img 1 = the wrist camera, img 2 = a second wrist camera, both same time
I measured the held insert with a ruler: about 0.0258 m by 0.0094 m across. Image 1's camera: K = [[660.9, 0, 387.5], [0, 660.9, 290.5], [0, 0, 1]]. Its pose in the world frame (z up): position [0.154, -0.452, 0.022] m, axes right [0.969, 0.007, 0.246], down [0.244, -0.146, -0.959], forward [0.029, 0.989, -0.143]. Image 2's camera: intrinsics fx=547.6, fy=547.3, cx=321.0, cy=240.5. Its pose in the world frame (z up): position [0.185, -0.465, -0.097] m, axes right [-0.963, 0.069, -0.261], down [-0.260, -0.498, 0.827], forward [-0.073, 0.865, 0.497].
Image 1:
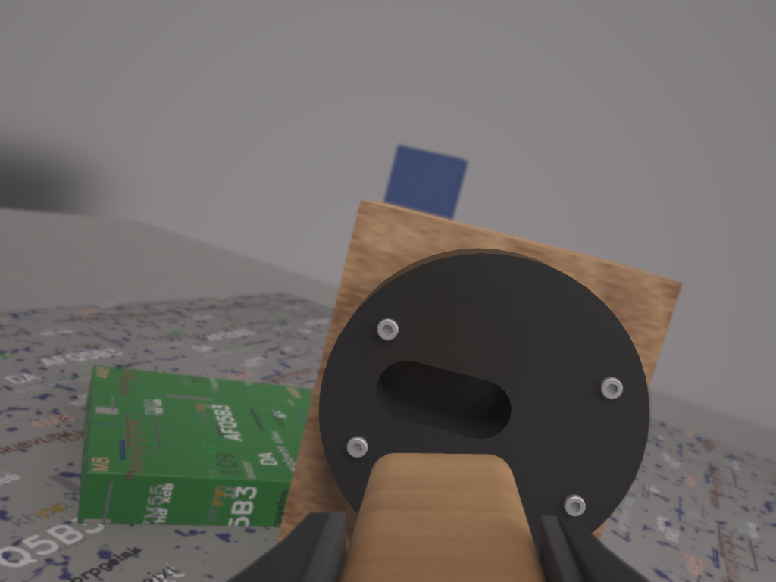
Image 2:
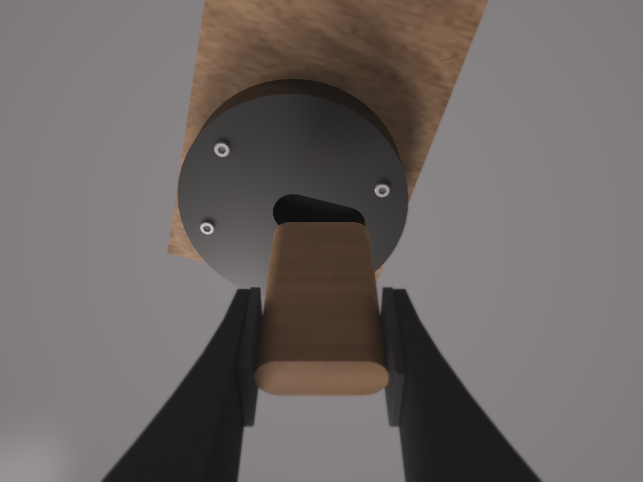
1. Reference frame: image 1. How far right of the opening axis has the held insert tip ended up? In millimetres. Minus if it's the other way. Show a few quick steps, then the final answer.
Leading end at (441, 479), opening at (443, 399)
Gap along the axis ≈ 23.8 mm
Pushed straight in, it lands at (439, 433)
Its miss has a component of 5.7 px left
Scale that way ≈ 4.65 px/mm
Offset = 5.7 / 4.65 = 1.2 mm
Answer: -1.2

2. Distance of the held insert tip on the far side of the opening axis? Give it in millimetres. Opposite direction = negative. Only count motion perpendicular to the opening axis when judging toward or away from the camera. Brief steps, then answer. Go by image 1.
Image 1: leading end at (441, 479), opening at (443, 399)
Image 2: leading end at (321, 237), opening at (319, 219)
Let g be the gap along the axis, d the offset away from image 1's camera, and s the offset to the right in image 1
s ≈ -1.2 mm
In image 1 it looks 14.1 mm out along the axis: 0.29 g + 0.96 d + 0.01 s = 14.1
In image 2 it looks 4.7 mm out along the axis: 0.48 g - 0.88 d + 0.06 s = 4.7
Solving: g = 23.7 mm, d = 7.5 mm
Answer: 7.5

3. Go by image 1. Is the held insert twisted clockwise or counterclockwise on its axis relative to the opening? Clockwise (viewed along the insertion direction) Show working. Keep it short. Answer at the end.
Across its leading end, its midline runs from (371, 478) to (512, 480)
Matched to the opening, that would run from (373, 460) to (509, 498)
So it's rolled about 15° counterclockwise
Answer: counterclockwise

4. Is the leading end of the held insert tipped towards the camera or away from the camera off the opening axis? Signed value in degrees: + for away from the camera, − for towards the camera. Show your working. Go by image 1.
If it were straight, the held insert would be seen about 23° from end-on
It's seen about 20° from end-on
Its rear end leans 23 - 20 = 3° towards the camera, so its leading end points away from the camera
Answer: 3

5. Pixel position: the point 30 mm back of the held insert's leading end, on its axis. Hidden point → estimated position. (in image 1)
(441, 559)

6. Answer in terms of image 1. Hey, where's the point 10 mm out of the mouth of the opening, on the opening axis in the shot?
(444, 414)

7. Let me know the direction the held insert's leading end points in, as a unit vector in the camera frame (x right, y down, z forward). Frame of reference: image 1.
[0.08, -0.08, 0.99]

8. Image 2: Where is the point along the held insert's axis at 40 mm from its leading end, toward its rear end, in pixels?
(321, 344)

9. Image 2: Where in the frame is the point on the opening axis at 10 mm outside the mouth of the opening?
(318, 235)

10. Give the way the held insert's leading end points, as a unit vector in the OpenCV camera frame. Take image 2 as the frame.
[0.00, -0.56, 0.83]

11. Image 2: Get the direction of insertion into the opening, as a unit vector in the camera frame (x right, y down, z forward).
[0.01, -0.51, 0.86]

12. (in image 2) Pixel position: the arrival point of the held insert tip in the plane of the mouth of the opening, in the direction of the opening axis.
(322, 197)

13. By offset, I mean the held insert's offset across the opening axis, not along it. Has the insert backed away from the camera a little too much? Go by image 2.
No

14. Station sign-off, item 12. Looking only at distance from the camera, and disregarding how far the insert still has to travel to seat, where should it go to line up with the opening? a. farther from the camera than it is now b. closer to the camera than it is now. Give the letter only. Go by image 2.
a
